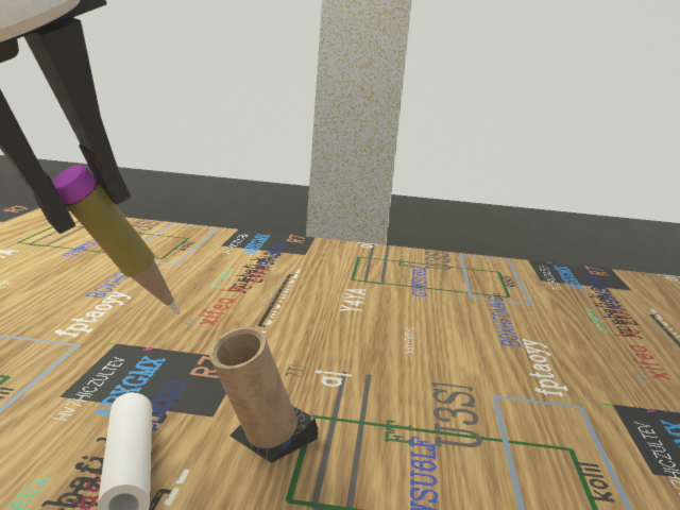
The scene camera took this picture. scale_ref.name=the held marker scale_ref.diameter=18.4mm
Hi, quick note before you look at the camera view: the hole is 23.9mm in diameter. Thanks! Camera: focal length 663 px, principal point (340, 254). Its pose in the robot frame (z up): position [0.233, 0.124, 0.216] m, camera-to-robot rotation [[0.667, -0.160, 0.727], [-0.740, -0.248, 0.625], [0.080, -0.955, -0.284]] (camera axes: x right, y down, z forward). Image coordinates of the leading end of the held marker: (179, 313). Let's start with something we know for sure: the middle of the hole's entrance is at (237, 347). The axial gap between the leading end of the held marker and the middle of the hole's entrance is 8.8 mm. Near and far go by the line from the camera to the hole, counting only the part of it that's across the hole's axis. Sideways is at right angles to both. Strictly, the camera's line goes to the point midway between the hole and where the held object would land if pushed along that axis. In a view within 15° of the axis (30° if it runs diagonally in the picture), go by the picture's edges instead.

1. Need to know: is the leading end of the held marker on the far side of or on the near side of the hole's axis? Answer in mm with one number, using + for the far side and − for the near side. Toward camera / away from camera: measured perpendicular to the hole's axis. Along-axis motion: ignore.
+37.6

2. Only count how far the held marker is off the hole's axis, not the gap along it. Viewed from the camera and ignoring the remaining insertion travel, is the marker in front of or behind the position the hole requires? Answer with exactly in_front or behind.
behind

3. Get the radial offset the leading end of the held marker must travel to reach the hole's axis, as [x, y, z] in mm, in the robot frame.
[2.8, -42.8, 1.3]

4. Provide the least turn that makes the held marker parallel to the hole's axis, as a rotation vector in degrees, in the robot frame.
[3, 10, 1]

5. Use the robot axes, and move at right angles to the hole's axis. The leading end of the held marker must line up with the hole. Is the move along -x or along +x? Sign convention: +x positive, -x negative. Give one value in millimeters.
+2.8

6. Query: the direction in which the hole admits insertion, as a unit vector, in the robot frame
[0.43, 0.00, -0.90]

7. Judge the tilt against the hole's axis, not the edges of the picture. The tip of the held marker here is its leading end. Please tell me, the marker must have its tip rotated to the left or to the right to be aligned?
To the left.

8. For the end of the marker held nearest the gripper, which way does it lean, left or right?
left

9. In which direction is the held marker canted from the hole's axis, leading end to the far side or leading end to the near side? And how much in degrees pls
far side, 1 deg

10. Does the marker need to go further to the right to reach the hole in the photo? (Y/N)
Y

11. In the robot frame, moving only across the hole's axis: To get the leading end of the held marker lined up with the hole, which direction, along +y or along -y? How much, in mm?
-y, 42.8 mm
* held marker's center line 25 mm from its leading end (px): (154, 283)
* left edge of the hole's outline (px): (216, 356)
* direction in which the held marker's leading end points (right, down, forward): [0.37, 0.69, 0.62]
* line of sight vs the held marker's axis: 55 deg
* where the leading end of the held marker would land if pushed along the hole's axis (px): (184, 325)
